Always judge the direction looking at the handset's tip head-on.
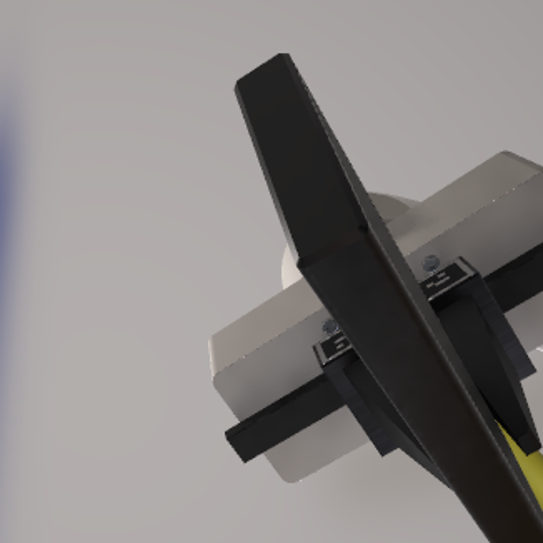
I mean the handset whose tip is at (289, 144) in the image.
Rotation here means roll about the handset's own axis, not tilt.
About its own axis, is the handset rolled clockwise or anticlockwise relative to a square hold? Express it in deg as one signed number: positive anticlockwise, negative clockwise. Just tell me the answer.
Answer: -7
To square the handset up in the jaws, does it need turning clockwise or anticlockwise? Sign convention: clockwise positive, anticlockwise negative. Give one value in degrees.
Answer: -7
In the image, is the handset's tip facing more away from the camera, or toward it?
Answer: toward
